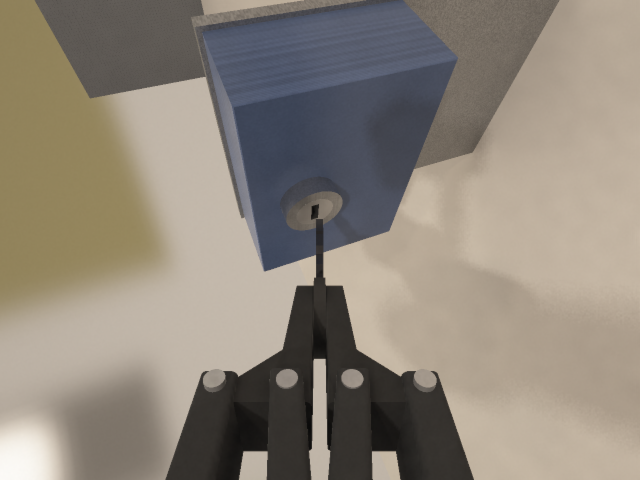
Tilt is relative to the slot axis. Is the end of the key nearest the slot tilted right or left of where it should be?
right

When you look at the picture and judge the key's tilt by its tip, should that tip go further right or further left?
The tip should go further left.

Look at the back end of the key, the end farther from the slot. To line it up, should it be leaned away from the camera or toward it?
Away
